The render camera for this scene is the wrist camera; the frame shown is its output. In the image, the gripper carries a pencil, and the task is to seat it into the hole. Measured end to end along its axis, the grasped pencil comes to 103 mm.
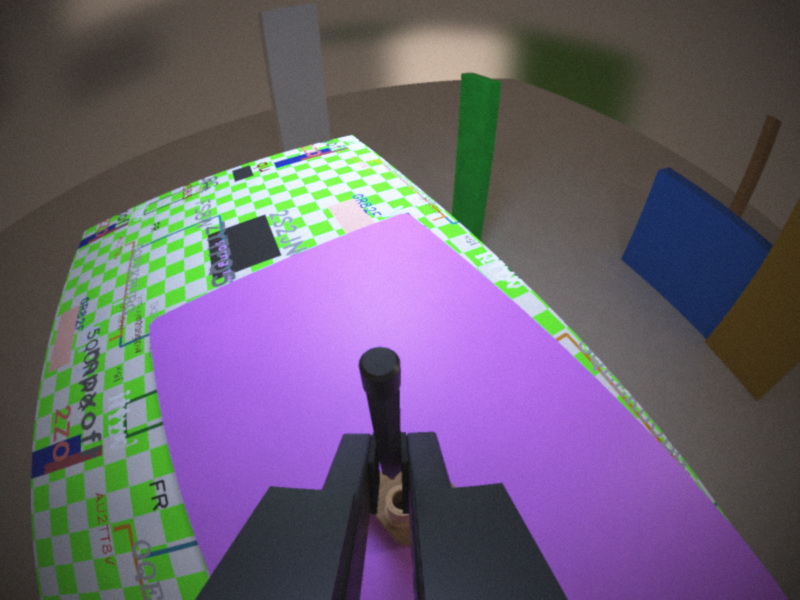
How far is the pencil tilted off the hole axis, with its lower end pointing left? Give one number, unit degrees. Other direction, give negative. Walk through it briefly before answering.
Lower end at x=392, y=480
50 mm back along its center line: x=388, y=444
If it were straight, that would be at x=388, y=444
The difference has a component of 0.0 px left
At about 2.92 px/mm, that's 0.0 / 2.92 = 0.0 mm
Its back end leans asin(0.0 / 50) = 0° that way
Final answer: 0
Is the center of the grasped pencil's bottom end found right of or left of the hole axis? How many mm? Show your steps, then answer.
Lower end at x=392, y=480, hole at x=402, y=500
Gap along the axis ≈ 14.5 mm
Pushed straight in, it lands at x=393, y=486
Its miss has a component of 8.9 px left
Scale that way ≈ 2.01 px/mm
Offset = 8.9 / 2.01 = 4.4 mm
Final answer: 4.4 mm left
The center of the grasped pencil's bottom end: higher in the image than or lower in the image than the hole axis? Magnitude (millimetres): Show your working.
Lower end at x=392, y=480, hole at x=402, y=500
Gap along the axis ≈ 14.5 mm
Pushed straight in, it lands at x=393, y=486
Its miss has a component of 13.3 px up in the image
Scale that way ≈ 1.87 px/mm
Offset = 13.3 / 1.87 = 7.1 mm
Final answer: 7.1 mm higher
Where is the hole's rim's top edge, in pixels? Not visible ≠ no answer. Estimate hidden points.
x=402, y=490
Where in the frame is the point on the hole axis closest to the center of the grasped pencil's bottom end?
x=402, y=494
